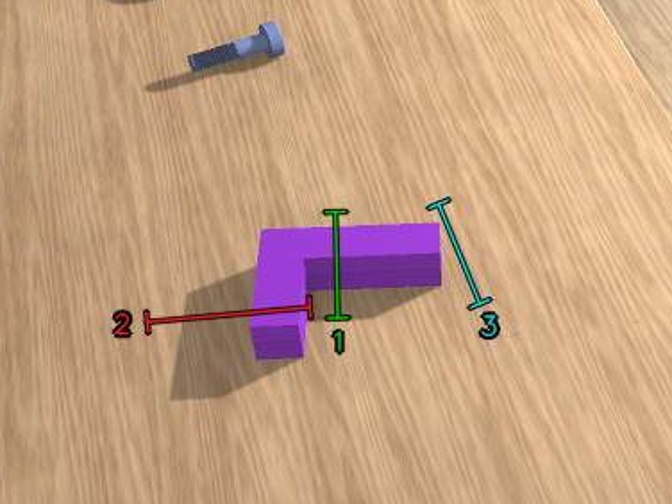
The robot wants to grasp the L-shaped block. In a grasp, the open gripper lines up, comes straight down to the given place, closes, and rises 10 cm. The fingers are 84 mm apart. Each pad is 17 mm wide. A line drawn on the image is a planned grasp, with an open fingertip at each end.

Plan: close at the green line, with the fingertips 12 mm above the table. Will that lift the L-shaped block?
Yes.
